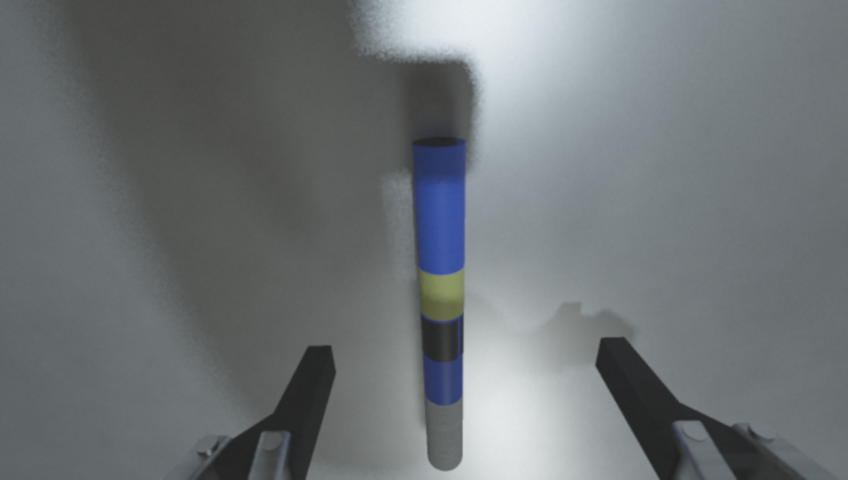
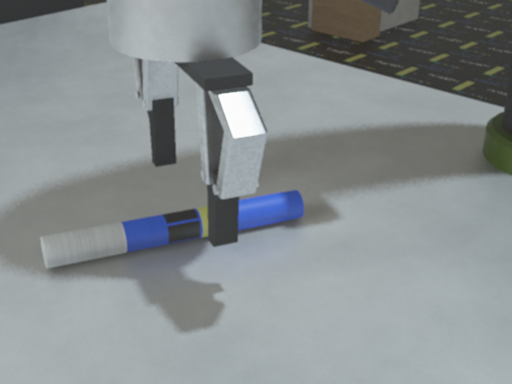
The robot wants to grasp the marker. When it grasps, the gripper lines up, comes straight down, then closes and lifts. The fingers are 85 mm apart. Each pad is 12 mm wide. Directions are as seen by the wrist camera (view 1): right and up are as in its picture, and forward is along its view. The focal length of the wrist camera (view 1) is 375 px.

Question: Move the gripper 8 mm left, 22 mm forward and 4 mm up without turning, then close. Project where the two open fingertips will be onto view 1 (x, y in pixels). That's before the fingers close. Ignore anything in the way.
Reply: (327, 330) and (550, 323)

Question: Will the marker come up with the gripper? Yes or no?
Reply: Yes

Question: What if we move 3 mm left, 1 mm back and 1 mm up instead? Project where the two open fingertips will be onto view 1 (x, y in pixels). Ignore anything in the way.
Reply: (325, 358) and (590, 351)

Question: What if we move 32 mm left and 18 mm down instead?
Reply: (236, 416) and (498, 409)

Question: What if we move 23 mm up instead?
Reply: (334, 288) and (597, 280)

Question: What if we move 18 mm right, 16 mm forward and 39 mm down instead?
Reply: (392, 452) and (625, 447)
